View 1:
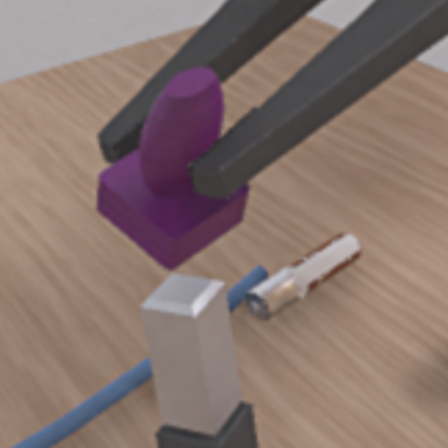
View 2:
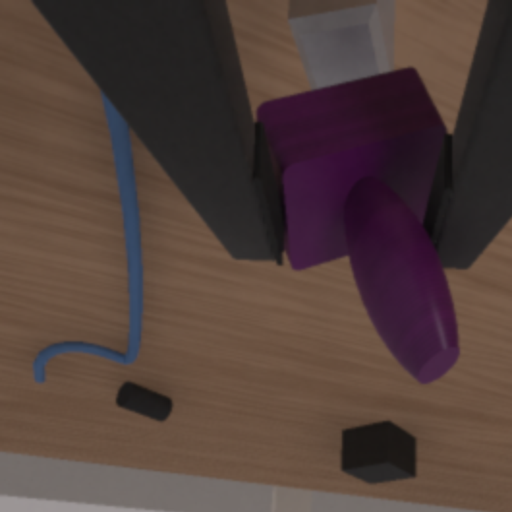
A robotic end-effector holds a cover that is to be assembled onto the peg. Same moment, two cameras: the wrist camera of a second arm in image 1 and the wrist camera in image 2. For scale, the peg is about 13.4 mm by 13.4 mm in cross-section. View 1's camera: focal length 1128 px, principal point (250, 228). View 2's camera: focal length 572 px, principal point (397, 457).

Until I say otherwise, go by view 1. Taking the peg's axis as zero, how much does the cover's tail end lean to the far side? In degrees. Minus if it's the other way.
-22
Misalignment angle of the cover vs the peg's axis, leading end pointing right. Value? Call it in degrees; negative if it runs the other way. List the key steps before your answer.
Leading end at (170, 214)
30 mm back along its center line: (186, 106)
If it were straight, that would be at (146, 77)
The difference has a component of 33.8 px right
At about 5.28 px/mm, that's 33.8 / 5.28 = 6.4 mm
Its tail end leans asin(6.4 / 30) = 12° that way, so its leading end points left
Answer: -12
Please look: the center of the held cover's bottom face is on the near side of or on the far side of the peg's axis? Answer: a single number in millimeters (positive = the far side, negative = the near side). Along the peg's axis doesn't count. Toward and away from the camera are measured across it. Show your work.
View 1: leading end at (170, 214), peg at (181, 288)
View 2: leading end at (336, 149), peg at (343, 63)
Let g be the gap along the axis, d the offset away from view 1's camera, and s the offset to the right in view 1
s ≈ 0.3 mm
In view 1 it looks 15.5 mm out along the axis: 0.86 g + 0.51 d = 15.5
In view 2 it looks 10.4 mm out along the axis: 0.61 g - 0.48 d - 0.63 s = 10.4
Solving: g = 17.7 mm, d = 0.5 mm
Answer: 0.5
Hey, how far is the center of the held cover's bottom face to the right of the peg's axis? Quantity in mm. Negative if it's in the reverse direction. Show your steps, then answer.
Leading end at (170, 214), peg at (181, 288)
Gap along the axis ≈ 17.8 mm
Pushed straight on, it lands at (182, 287)
Its miss has a component of 1.2 px right
Scale that way ≈ 4.71 px/mm
Offset = 1.2 / 4.71 = 0.3 mm
Answer: 0.3
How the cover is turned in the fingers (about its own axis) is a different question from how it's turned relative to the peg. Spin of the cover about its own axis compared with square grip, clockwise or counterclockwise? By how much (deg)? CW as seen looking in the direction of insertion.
Clockwise, 2 deg
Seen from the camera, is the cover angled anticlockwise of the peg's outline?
No
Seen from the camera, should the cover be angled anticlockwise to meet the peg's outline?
Yes
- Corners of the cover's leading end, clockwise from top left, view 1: (92, 208), (170, 159), (246, 220), (169, 274)
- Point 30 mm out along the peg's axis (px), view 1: (159, 162)
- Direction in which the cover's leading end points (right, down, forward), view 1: [-0.15, 0.66, 0.73]
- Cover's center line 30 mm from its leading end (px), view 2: (420, 328)
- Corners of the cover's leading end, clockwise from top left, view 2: (253, 102), (419, 62), (397, 184), (270, 221)
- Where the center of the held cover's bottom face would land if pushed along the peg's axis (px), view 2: (342, 60)
